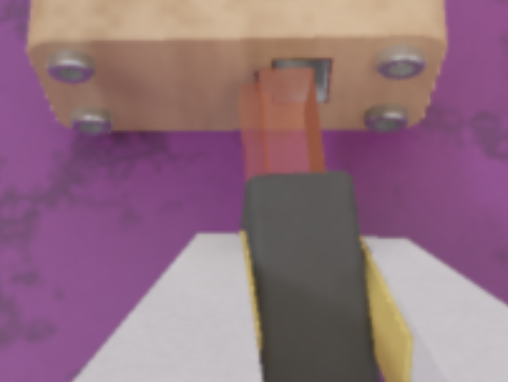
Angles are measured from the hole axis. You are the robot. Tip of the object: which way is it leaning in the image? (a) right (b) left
b

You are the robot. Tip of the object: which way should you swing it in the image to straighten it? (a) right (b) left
a

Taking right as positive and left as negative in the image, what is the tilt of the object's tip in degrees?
-5°

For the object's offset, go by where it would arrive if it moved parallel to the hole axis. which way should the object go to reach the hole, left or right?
right

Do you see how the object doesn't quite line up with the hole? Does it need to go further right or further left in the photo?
It needs to go further right.

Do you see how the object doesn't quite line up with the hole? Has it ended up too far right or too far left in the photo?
It's ended up too far left.

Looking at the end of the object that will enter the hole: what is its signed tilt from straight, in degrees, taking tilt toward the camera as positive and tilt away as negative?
-2°

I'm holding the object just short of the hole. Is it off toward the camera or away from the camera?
It's off toward the camera.
